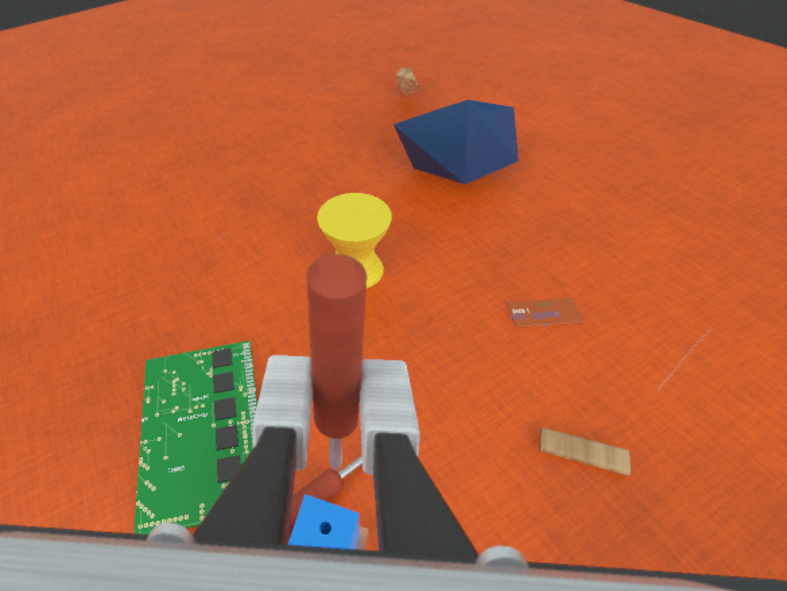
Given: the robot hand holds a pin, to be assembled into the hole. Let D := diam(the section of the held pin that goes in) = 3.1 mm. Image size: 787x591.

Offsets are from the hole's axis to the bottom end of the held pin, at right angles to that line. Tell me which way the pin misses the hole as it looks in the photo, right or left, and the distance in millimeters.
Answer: Right, 4.8 millimeters
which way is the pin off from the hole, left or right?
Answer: right
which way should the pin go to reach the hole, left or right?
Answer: left
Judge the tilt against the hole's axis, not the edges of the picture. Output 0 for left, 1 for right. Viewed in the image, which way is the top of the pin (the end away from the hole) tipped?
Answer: 1
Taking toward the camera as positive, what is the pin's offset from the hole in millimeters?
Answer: 1.8 mm
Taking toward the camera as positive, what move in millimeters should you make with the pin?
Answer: -1.8 mm
